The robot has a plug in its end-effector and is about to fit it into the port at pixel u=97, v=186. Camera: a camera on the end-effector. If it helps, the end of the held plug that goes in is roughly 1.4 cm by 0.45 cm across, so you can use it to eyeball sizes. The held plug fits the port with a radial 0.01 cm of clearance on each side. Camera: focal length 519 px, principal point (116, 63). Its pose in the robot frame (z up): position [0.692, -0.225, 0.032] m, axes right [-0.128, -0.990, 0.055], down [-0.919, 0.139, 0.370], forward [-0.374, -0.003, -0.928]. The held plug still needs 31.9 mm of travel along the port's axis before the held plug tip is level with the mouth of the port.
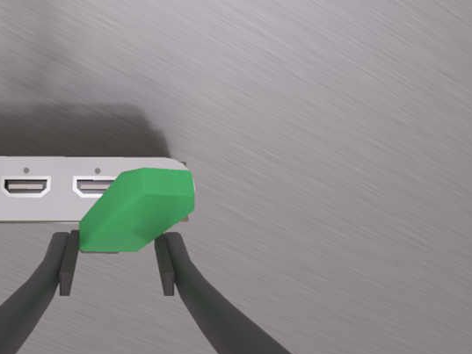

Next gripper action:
Tilt the plug's rear end 13.7° left and 15.8° down in the image, pivoting on its leading end. Shift the plug 17.4 mm up in the image. Then guide it straight in.
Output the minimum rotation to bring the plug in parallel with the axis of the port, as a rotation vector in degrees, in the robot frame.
[-13, -14, 9]
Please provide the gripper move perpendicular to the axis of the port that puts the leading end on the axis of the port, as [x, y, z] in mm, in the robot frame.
[13.3, -2.7, -10.9]
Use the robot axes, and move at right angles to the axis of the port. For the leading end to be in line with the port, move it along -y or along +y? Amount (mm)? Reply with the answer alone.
2.7 mm -y
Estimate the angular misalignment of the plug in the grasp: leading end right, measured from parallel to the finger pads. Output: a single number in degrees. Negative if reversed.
-17.5
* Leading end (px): (99, 245)
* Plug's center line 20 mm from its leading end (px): (122, 223)
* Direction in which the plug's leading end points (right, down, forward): [-0.30, 0.53, 0.79]
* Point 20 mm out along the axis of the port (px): (99, 182)
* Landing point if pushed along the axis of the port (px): (95, 241)
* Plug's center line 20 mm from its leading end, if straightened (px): (102, 248)
